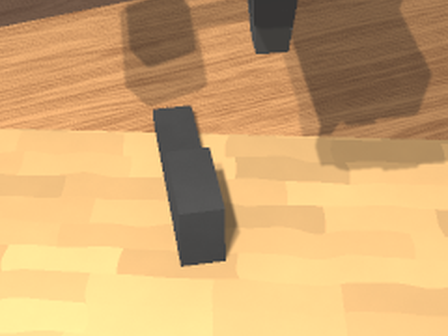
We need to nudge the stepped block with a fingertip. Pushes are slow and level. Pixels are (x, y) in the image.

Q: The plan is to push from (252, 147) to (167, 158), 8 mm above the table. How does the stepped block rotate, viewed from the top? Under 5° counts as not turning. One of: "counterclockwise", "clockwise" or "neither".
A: counterclockwise
